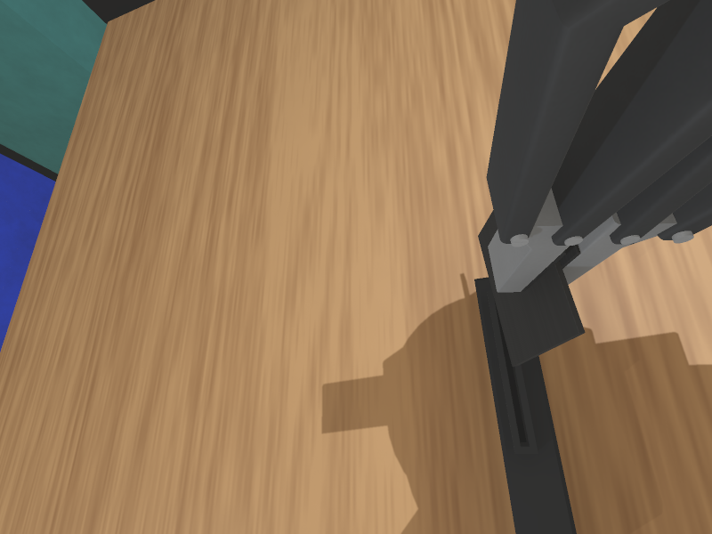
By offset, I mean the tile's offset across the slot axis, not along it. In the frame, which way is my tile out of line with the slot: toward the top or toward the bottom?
top
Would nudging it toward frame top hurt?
Yes
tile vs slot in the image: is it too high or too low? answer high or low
high
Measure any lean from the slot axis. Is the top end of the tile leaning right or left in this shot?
Right.
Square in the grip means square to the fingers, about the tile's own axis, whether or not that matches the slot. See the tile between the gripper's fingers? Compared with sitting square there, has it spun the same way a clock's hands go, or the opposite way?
It has spun the opposite way to a clock's hands, by 4°.
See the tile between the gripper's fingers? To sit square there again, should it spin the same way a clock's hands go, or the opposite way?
It should spin the same way as a clock's hands, by 4°.
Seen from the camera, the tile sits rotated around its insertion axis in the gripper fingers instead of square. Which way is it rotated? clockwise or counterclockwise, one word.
counterclockwise
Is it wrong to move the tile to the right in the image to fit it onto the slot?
No
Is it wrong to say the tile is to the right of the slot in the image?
Yes
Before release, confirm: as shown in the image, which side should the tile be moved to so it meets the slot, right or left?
Right
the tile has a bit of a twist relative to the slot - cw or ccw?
ccw
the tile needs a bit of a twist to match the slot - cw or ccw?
cw
